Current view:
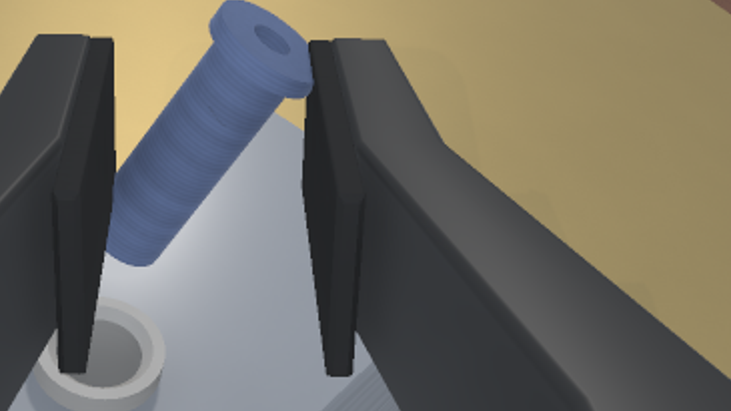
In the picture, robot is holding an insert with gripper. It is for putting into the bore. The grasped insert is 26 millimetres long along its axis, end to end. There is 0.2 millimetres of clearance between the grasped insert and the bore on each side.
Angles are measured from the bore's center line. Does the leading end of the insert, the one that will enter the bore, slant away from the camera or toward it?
toward
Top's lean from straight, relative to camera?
4° away from the camera.
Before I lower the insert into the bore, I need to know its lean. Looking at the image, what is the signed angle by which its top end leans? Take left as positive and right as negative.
-22°
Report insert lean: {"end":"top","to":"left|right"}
{"end":"top","to":"right"}
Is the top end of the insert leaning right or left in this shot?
Right.
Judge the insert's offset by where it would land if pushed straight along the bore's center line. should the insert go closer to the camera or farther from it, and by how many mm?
closer to the camera, 2.9 mm
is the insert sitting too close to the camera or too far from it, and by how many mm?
too far from the camera, 2.9 mm
